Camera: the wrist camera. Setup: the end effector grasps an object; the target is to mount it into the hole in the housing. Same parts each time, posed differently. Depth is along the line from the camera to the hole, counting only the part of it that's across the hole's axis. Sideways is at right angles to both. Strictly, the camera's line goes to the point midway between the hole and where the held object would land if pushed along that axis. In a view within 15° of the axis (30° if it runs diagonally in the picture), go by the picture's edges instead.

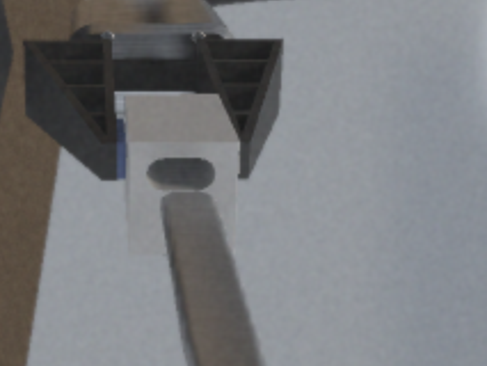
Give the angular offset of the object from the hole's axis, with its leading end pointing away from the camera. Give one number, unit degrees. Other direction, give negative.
0.0
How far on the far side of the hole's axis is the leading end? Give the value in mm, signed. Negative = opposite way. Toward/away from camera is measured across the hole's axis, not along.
0.0
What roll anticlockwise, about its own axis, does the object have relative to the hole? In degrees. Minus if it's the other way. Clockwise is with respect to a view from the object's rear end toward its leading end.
0.0
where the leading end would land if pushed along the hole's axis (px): (181, 174)
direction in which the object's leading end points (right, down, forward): [-0.02, -0.28, 0.96]

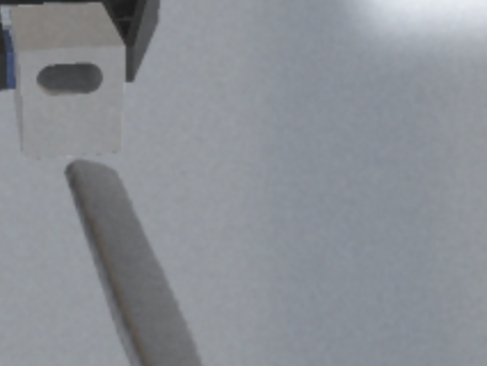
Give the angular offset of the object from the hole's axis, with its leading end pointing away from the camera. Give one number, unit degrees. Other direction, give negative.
-0.1
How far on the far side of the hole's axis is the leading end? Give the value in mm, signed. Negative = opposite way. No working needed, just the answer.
8.8
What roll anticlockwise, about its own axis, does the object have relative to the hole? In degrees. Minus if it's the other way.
-18.6
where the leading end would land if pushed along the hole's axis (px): (72, 111)
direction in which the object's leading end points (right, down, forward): [-0.22, -0.36, 0.91]

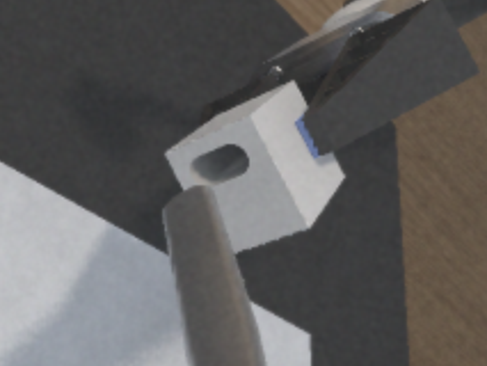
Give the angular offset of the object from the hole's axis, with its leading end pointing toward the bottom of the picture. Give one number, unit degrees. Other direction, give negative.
-2.0
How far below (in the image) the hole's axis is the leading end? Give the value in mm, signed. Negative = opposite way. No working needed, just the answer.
0.6
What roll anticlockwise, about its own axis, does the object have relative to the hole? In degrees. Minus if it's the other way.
-0.7
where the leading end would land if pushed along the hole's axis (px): (218, 168)
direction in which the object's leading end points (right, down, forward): [-0.02, -0.28, 0.96]

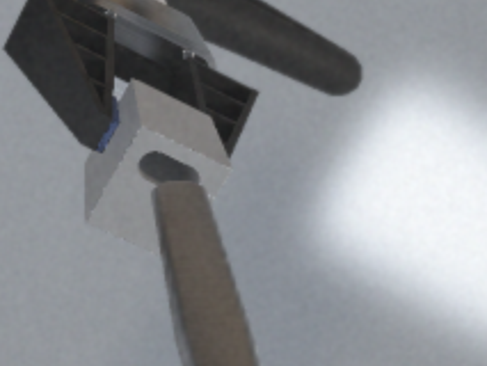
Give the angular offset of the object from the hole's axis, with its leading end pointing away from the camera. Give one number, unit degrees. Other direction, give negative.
0.2
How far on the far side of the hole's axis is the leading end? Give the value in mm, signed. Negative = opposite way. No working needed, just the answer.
-5.8
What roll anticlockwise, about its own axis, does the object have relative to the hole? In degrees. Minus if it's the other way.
27.8
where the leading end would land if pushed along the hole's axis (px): (168, 152)
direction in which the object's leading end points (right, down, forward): [-0.03, -0.30, 0.95]

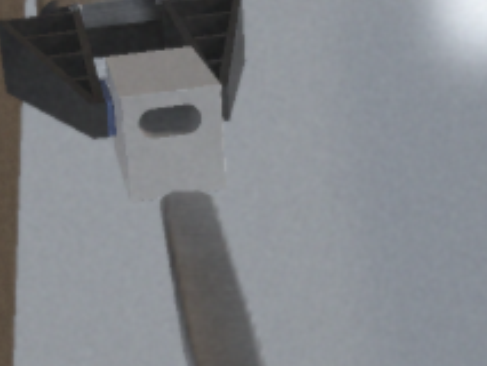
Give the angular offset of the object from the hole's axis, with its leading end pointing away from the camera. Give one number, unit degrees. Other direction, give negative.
3.4
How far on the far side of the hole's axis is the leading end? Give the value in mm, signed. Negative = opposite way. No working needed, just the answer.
5.6
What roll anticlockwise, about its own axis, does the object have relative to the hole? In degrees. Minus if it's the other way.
-5.6
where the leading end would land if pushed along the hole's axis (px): (164, 145)
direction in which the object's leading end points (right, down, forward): [-0.02, -0.28, 0.96]

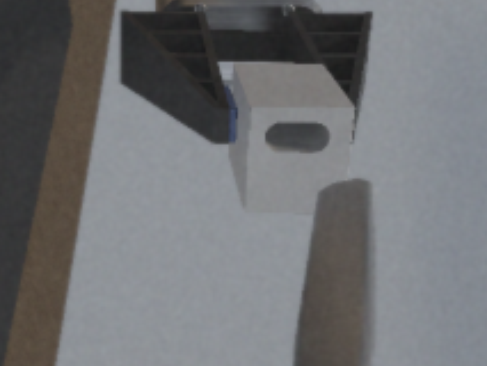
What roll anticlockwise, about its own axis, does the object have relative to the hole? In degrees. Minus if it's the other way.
22.4
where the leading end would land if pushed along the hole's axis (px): (317, 133)
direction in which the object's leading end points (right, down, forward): [0.31, -0.31, 0.90]

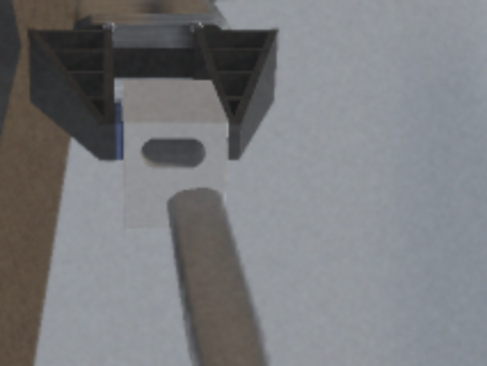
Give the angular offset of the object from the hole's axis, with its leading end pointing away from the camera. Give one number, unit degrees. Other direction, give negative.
0.0
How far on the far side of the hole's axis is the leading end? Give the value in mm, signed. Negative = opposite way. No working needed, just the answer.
0.6
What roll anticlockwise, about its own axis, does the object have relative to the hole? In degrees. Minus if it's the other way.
9.9
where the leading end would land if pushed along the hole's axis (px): (183, 153)
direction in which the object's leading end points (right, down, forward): [0.00, -0.28, 0.96]

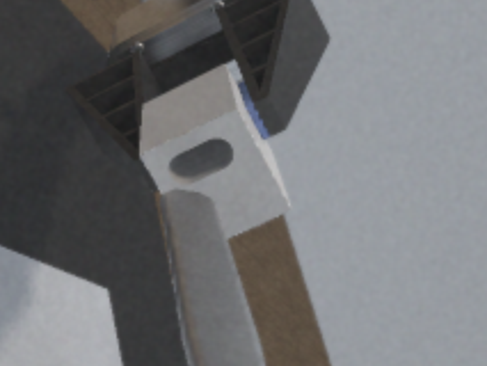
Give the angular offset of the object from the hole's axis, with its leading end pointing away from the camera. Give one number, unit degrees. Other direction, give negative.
0.3
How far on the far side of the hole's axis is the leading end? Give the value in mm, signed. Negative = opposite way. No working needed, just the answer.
2.1
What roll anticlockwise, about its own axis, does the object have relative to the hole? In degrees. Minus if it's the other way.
-39.0
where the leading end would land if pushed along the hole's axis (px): (184, 170)
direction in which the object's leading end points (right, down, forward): [-0.02, -0.28, 0.96]
